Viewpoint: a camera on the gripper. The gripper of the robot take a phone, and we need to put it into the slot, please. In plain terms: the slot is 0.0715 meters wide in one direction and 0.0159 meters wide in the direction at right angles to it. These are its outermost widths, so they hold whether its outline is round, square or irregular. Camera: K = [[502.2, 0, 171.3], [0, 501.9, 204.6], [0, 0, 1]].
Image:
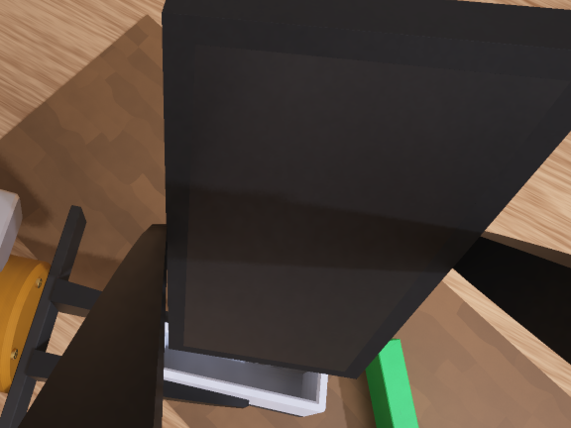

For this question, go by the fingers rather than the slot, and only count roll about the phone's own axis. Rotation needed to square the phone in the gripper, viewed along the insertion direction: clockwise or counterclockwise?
Counterclockwise
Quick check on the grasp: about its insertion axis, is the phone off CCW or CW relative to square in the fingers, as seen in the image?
CW
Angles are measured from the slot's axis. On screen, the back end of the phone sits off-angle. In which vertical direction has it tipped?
Up
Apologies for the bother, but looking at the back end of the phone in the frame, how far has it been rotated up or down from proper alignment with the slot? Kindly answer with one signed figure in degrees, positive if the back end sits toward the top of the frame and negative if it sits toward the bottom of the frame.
+12°
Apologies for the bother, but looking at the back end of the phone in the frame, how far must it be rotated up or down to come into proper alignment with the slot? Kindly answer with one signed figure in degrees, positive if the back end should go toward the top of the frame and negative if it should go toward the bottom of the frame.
-12°
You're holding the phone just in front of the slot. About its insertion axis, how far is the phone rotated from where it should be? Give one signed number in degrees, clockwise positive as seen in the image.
-2°
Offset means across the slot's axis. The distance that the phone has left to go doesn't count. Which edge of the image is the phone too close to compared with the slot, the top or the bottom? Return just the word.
bottom
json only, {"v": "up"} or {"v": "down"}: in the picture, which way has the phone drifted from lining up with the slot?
{"v": "down"}
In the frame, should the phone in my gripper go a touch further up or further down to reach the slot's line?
up
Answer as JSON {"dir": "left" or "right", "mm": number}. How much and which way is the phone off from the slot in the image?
{"dir": "right", "mm": 1.5}
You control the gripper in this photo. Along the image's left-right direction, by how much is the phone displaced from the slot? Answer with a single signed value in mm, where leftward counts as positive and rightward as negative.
-1.5 mm
